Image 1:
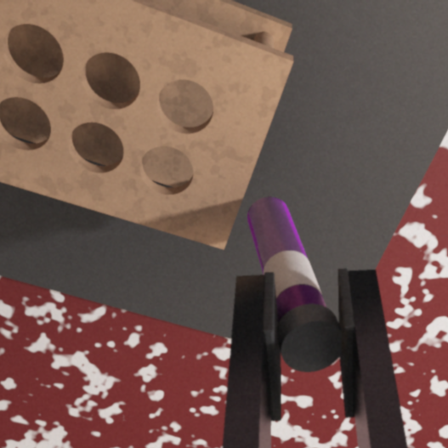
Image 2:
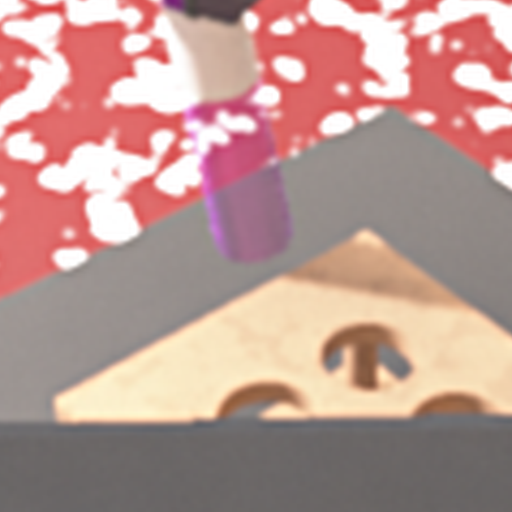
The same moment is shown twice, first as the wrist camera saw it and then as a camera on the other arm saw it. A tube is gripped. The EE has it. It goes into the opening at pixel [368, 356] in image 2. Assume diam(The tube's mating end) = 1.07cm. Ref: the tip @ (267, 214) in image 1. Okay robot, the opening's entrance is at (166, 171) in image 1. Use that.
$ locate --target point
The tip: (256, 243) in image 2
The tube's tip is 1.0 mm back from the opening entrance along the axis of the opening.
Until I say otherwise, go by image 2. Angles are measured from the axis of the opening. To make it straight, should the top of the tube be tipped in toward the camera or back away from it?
It should be tipped 5 degrees in toward the camera.
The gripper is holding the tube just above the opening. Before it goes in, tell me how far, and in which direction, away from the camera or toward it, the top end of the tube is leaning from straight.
5 degrees, away from the camera
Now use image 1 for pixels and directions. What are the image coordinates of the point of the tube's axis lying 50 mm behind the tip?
(308, 334)
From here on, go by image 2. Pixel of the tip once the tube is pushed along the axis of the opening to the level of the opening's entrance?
(256, 248)
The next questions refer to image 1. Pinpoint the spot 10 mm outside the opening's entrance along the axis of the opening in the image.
(161, 190)
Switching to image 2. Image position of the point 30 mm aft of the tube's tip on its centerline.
(214, 58)
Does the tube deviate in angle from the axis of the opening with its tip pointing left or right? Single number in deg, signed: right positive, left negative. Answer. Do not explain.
+9
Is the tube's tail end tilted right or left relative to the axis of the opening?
left
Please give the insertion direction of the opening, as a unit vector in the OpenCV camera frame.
[-0.02, 0.82, 0.58]
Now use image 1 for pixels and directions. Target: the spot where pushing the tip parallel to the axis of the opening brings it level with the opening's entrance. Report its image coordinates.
(267, 212)
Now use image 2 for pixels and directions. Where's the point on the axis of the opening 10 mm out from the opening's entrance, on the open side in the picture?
(369, 298)
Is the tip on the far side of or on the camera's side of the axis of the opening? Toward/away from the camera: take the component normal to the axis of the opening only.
far side
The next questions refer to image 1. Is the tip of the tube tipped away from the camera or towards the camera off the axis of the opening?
away
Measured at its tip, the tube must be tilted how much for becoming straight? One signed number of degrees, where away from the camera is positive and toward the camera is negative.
-3°
